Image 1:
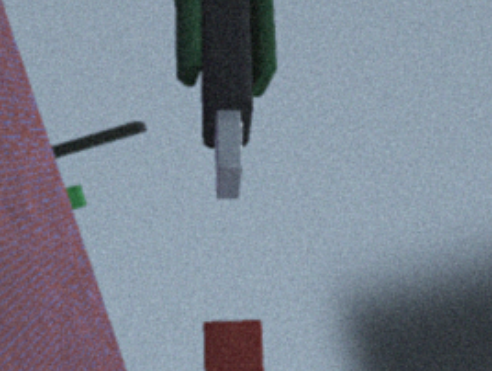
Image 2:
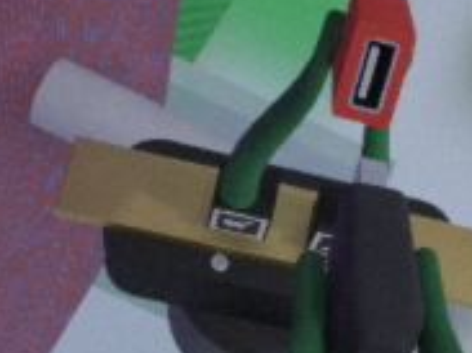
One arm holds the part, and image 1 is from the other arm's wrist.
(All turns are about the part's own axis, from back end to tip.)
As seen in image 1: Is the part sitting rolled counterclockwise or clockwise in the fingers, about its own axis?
counterclockwise

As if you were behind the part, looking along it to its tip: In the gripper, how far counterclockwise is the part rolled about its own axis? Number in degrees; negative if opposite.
-13.9

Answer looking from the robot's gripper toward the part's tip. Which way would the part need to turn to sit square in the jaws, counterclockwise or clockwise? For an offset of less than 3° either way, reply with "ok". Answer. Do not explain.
counterclockwise
